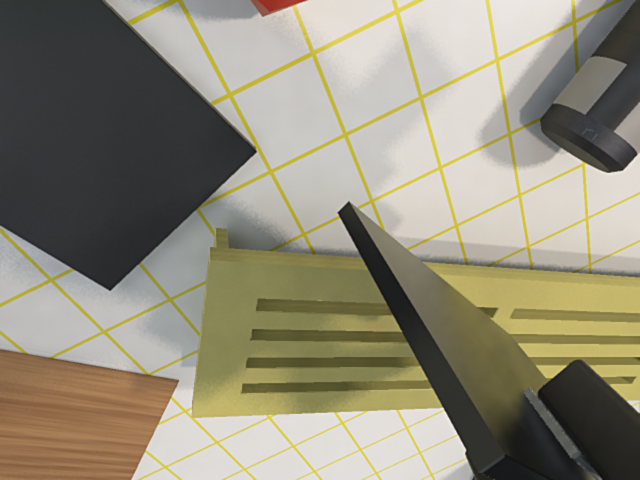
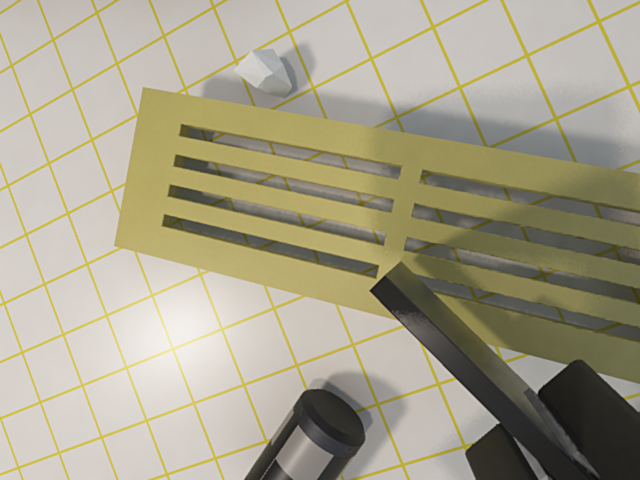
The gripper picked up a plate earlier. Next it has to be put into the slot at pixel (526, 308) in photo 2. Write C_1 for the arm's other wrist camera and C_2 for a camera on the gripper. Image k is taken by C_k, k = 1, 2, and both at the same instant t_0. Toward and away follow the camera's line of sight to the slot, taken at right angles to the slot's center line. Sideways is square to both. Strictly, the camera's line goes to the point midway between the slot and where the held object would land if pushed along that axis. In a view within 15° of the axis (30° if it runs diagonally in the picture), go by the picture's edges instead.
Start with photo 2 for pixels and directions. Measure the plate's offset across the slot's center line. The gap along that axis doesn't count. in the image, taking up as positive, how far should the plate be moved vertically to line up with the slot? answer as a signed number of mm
+12.4 mm

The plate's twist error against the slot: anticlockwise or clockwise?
The twist error is clockwise.

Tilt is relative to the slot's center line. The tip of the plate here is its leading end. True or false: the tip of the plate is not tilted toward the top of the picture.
True

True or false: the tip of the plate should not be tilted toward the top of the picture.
False

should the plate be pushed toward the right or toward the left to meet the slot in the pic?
toward the right

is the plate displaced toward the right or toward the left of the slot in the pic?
toward the left

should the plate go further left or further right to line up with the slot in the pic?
further right
